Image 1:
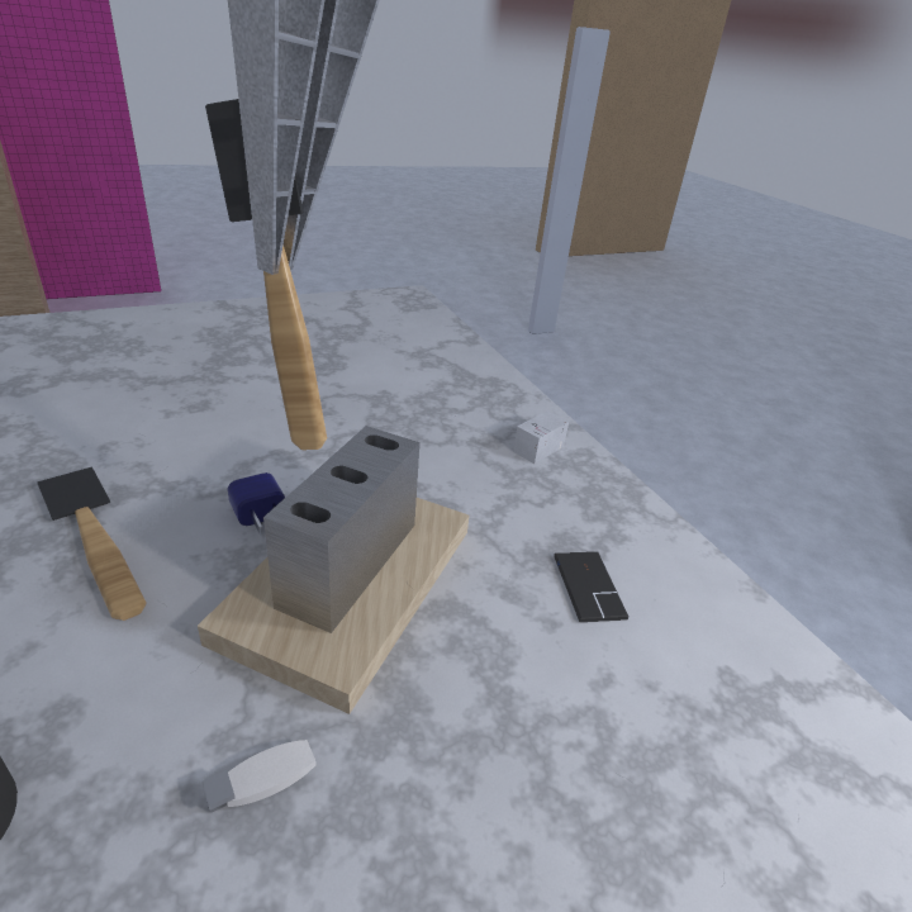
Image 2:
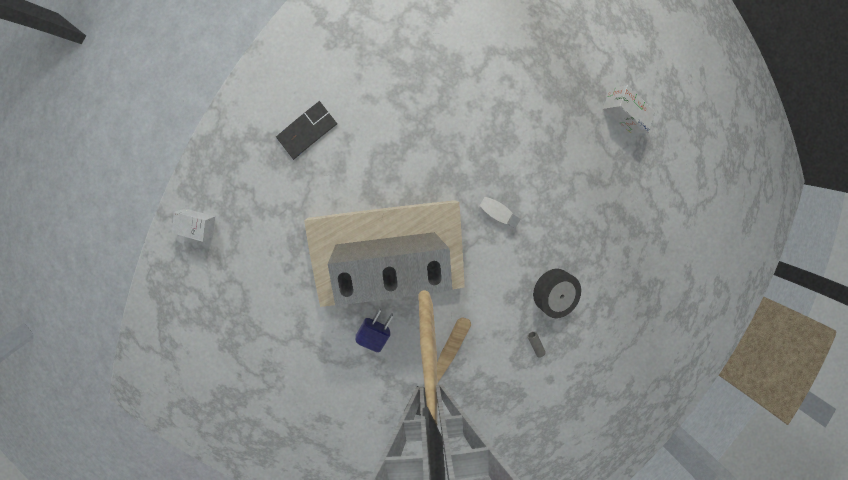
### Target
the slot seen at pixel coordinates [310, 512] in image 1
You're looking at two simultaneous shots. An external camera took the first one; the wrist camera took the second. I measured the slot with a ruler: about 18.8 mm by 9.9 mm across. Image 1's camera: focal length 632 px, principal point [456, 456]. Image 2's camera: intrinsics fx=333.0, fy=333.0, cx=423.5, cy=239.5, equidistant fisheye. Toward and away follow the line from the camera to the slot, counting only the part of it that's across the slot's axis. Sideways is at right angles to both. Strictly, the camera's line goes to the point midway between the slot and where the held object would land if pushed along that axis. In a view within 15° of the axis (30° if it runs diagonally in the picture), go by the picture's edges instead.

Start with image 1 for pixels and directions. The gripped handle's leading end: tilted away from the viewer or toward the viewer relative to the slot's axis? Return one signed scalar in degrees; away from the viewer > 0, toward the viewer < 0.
-16

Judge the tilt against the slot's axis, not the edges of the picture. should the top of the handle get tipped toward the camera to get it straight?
yes

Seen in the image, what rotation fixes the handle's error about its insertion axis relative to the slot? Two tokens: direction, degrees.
clockwise 10

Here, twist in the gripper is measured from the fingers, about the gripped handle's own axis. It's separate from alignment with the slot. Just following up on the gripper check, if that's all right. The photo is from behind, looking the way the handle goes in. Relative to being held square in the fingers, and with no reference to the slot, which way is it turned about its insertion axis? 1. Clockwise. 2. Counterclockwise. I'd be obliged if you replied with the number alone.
2

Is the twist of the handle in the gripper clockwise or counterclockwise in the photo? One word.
counterclockwise

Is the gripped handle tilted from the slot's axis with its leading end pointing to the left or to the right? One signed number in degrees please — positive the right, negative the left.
+7

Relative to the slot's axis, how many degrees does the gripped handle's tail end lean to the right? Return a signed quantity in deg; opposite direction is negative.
-7

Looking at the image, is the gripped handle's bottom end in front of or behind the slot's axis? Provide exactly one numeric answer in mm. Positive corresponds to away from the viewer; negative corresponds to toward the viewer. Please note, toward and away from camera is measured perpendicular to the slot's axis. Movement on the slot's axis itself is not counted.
+12

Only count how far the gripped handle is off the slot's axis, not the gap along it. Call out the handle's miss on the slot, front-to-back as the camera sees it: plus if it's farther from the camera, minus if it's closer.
+12 mm

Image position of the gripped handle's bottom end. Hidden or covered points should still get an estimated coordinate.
[310, 448]

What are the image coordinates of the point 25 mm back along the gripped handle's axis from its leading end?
[300, 391]

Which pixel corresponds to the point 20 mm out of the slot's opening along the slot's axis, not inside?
[308, 475]

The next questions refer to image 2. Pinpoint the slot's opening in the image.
[434, 273]

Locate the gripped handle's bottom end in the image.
[425, 296]

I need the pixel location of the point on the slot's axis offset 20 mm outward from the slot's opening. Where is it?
[439, 282]

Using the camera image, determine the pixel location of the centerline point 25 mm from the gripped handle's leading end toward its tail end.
[427, 322]

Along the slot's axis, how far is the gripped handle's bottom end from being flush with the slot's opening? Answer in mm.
25 mm

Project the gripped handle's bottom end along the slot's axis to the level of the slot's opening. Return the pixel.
[420, 282]

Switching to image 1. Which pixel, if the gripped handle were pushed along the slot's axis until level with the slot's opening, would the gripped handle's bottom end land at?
[313, 494]

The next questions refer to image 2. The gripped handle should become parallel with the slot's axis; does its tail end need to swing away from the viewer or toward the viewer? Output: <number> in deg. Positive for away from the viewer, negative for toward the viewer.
-12

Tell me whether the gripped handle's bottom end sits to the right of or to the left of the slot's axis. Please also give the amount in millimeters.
12 mm left

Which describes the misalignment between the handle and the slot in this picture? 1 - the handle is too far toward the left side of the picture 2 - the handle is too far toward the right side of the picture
1
